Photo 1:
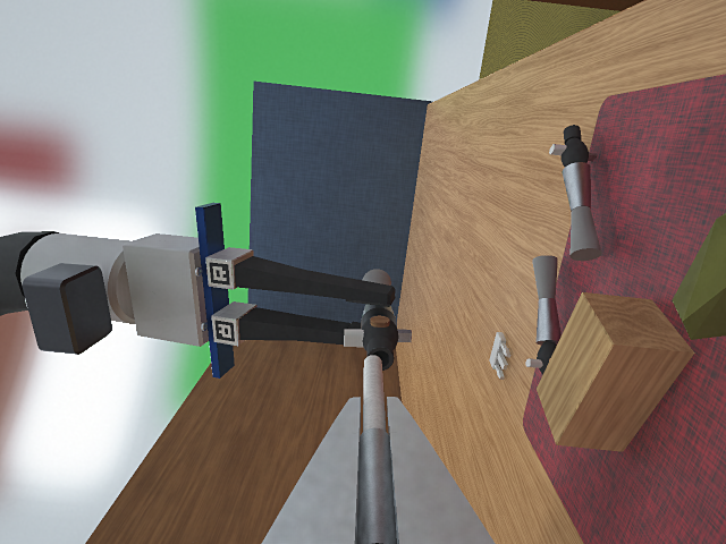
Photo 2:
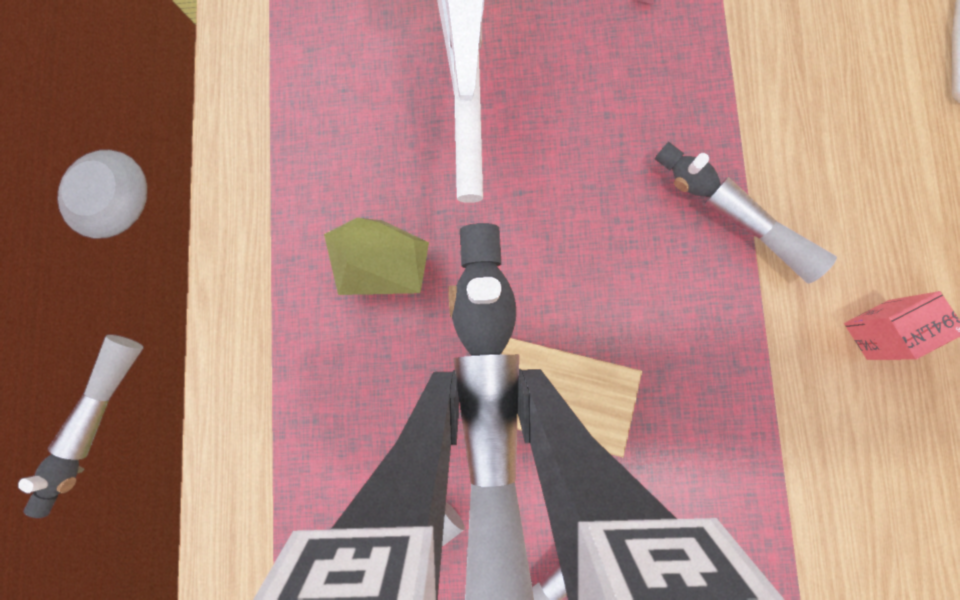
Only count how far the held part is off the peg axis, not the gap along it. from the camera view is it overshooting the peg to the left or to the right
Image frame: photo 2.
to the right
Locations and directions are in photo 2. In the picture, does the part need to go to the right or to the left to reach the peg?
It needs to go to the left.
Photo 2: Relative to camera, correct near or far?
Near
